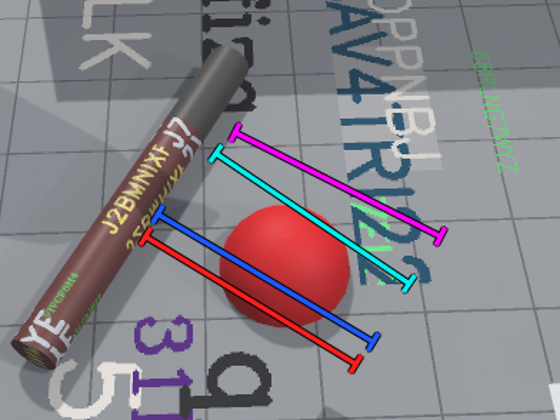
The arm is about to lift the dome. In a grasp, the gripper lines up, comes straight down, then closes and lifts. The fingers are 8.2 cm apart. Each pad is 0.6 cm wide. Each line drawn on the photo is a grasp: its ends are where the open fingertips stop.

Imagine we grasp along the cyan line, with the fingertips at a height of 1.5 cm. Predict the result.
It slips out of the fingers as they lift.
